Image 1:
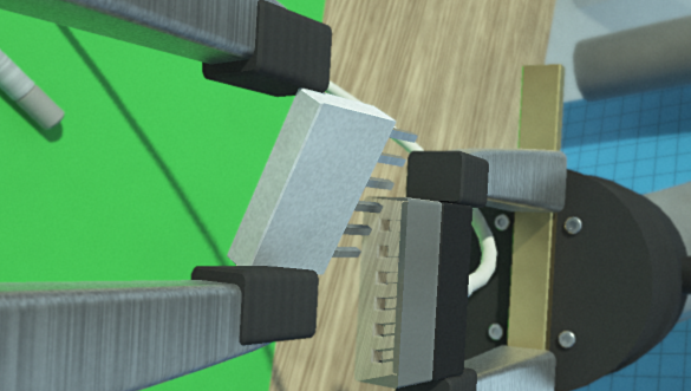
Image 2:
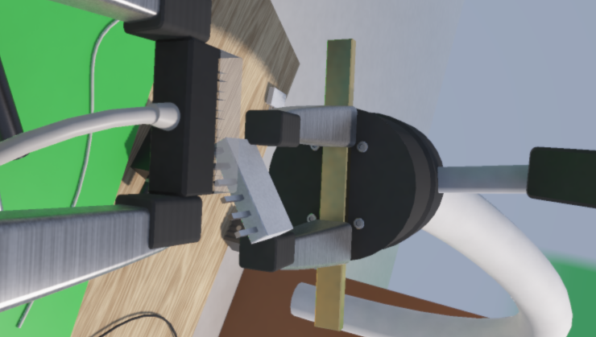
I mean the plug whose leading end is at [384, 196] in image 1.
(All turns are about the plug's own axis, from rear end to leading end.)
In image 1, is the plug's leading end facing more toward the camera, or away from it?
Away
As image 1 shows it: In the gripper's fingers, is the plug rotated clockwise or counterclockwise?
Clockwise
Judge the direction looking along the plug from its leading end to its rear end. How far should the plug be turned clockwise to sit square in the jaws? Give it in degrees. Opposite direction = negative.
29
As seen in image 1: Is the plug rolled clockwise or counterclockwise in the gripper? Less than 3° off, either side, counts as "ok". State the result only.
Clockwise
